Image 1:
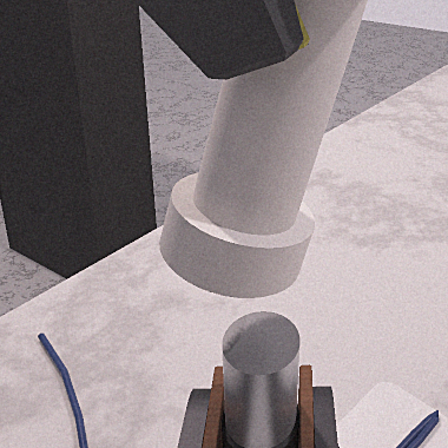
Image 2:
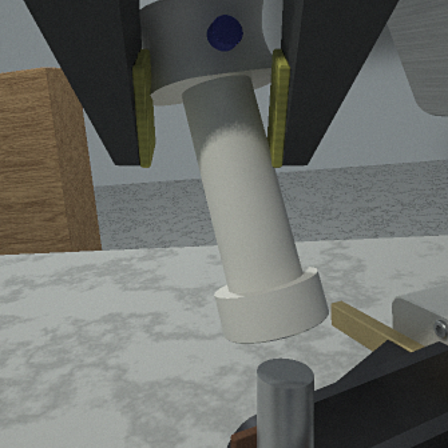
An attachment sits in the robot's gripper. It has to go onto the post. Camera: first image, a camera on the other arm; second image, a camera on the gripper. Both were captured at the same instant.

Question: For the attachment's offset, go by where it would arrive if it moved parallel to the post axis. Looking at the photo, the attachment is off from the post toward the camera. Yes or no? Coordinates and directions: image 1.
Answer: No

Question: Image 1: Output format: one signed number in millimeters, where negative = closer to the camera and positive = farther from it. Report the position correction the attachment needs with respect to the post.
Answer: -5.3

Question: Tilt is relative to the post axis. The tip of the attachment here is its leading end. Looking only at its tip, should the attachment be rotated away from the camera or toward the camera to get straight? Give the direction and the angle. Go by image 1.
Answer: Away from the camera, 8°

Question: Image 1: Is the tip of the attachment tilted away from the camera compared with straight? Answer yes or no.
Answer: no

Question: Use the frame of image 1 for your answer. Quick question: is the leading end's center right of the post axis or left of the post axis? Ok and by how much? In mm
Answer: Left, 4.2 mm

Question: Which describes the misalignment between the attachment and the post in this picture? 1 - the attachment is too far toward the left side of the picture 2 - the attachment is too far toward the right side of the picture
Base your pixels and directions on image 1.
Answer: 1

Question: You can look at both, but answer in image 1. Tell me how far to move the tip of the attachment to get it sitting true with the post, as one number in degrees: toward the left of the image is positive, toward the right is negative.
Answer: -15°

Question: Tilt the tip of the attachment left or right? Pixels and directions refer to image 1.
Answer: Right
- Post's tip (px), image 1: (261, 341)
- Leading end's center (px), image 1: (231, 253)
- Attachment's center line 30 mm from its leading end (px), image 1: (287, 61)
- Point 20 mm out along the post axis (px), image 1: (261, 237)
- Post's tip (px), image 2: (285, 372)
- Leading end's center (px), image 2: (276, 323)
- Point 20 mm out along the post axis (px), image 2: (285, 276)
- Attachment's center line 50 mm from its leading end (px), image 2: (214, 80)
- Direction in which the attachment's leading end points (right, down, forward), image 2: [0.24, 0.96, -0.16]
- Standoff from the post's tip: 12.9 mm
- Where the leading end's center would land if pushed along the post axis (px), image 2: (276, 389)
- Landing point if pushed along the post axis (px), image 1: (233, 316)
